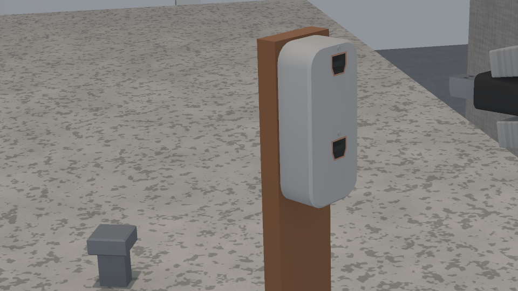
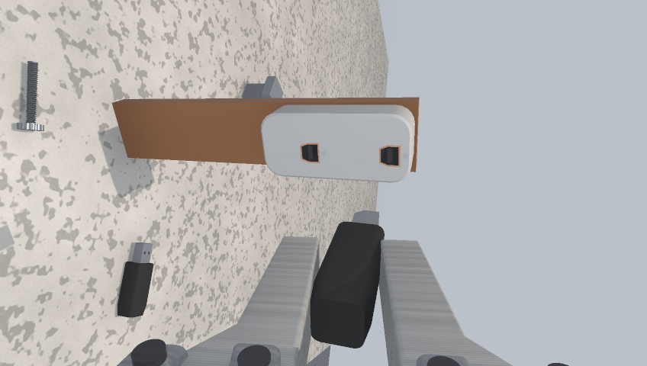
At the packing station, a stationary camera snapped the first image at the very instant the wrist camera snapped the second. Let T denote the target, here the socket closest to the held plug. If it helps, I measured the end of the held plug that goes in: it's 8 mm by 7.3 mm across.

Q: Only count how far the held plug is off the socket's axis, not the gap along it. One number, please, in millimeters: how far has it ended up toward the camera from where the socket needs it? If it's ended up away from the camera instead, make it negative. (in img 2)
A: -1.2 mm
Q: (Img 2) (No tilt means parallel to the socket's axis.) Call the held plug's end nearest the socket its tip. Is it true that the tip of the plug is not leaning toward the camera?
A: Yes
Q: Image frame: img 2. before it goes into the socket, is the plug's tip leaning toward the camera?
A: no
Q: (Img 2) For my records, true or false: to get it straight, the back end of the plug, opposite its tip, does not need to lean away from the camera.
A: False
